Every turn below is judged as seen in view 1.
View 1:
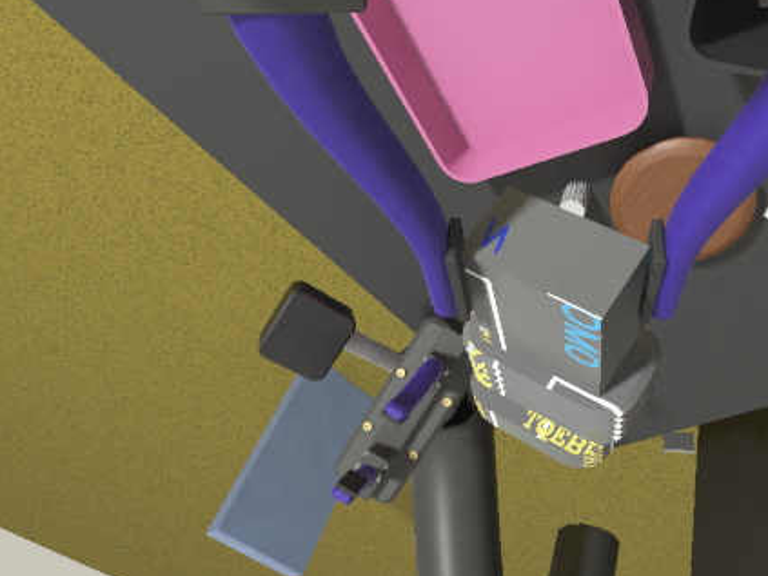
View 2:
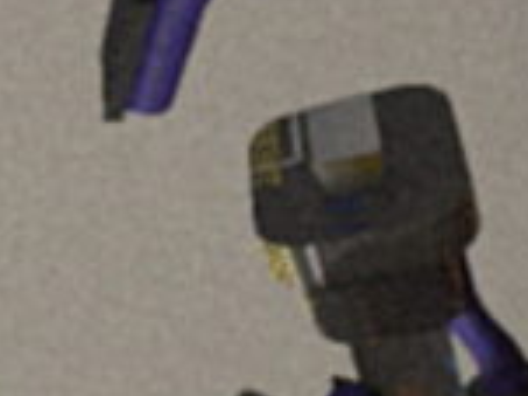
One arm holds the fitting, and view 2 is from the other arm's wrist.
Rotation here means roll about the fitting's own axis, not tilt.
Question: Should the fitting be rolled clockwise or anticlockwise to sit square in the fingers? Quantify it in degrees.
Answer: 30° anticlockwise

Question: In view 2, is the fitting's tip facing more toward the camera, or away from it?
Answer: toward

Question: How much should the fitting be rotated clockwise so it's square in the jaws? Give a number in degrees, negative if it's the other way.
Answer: -30
